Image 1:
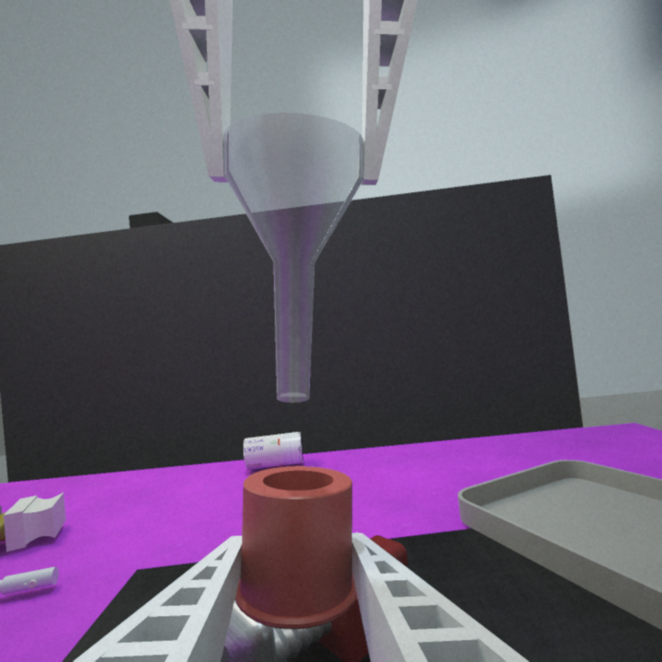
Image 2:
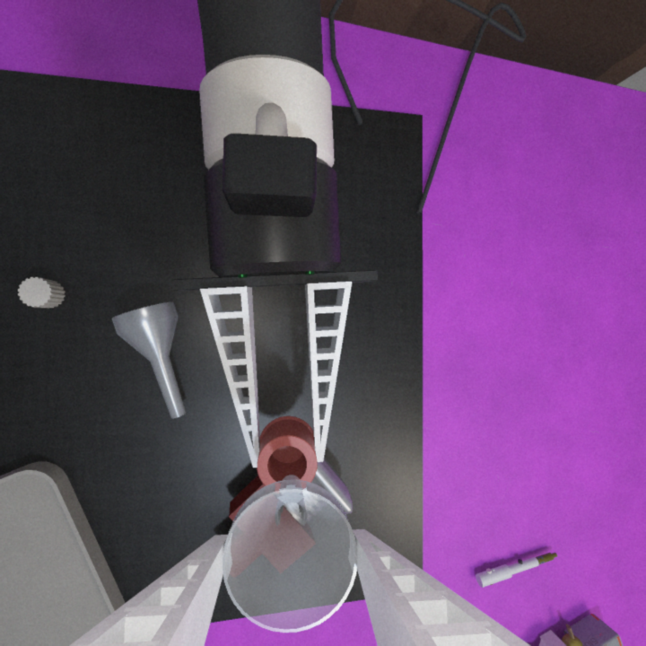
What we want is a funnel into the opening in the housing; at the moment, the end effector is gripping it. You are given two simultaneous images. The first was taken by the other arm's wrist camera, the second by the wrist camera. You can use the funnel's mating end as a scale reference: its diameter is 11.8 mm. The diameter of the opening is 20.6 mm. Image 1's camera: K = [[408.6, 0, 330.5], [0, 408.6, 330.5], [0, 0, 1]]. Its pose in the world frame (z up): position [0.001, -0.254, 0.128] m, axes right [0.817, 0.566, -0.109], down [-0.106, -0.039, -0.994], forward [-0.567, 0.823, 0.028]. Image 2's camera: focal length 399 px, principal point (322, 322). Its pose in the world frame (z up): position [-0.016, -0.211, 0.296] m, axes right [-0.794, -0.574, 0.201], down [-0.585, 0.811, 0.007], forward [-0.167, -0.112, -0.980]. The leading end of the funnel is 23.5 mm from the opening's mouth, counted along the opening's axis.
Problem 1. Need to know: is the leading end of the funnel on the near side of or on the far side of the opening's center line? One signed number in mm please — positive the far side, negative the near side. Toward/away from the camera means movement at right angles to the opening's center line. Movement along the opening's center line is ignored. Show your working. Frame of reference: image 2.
Image 2: tip at (291, 485), opening at (287, 465)
Image 1: tip at (293, 398), opening at (298, 479)
Let g be the gap along the axis, d the offset away from image 2's camera, and s the offset to the right in image 2
s ≈ 1.9 mm
In image 2 it looks 8.9 mm out along the axis: 0.38 g + 0.92 d - 0.01 s = 8.9
In image 1 it looks 22.6 mm out along the axis: 0.96 g + 0.27 d + 0.02 s = 22.6
Solving: g = 23.5 mm, d = 0.0 mm
Final answer: 0.0

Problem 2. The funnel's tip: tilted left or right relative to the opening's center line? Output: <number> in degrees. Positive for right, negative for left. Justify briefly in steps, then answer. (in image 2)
Tip at (291, 485)
50 mm back along its center line: (290, 527)
If it were straight, that would be at (291, 553)
The difference has a component of 0.5 px left
At about 2.96 px/mm, that's 0.5 / 2.96 = 0.2 mm
Its rear end leans asin(0.2 / 50) = 0° that way
Final answer: 0

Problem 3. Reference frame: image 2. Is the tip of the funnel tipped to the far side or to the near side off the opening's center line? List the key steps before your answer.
If it were straight, the funnel would be seen about 25° from end-on
It's seen about 15° from end-on
Its rear end leans 25 - 15 = 10° to the near side, so its tip points to the far side
Final answer: Far side
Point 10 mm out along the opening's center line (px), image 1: (298, 444)
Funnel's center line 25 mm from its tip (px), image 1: (293, 313)
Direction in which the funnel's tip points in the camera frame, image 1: [-0.02, 1.00, 0.09]
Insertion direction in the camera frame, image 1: [-0.01, 1.00, -0.08]
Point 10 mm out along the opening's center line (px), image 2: (287, 473)
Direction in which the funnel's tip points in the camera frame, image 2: [-0.08, 0.12, 0.99]
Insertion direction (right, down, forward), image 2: [-0.08, -0.05, 1.00]
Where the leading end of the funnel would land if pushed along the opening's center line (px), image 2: (290, 464)
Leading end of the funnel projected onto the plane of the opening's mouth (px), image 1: (291, 479)
